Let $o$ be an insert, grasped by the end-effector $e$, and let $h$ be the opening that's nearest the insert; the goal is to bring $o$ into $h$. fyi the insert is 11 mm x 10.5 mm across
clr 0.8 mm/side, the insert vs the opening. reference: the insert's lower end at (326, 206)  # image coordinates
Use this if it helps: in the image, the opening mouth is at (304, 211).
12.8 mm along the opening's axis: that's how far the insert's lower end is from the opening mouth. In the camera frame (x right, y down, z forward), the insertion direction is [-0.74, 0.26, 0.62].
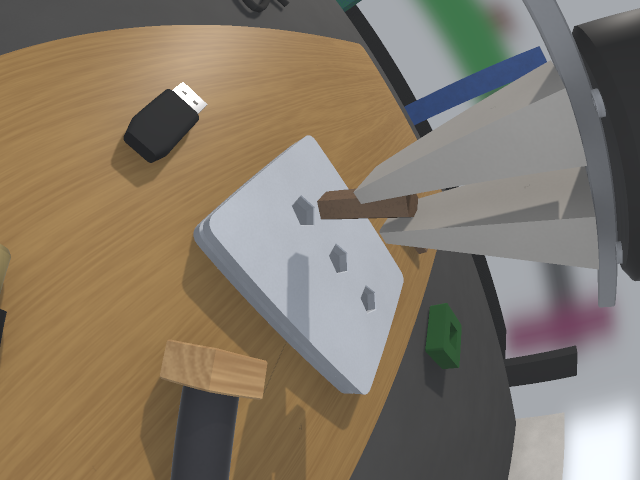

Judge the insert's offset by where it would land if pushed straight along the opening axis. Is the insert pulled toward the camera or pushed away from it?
pulled
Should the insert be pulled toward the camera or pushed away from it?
pushed
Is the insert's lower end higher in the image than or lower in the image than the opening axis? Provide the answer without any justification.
lower
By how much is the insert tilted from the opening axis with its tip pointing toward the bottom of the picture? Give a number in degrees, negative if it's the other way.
-16
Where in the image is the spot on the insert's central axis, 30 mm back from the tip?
(400, 202)
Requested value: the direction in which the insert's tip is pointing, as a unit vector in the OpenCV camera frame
[-0.78, -0.02, 0.63]
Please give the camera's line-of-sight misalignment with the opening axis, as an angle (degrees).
51°
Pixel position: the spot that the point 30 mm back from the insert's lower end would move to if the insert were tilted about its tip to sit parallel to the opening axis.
(396, 176)
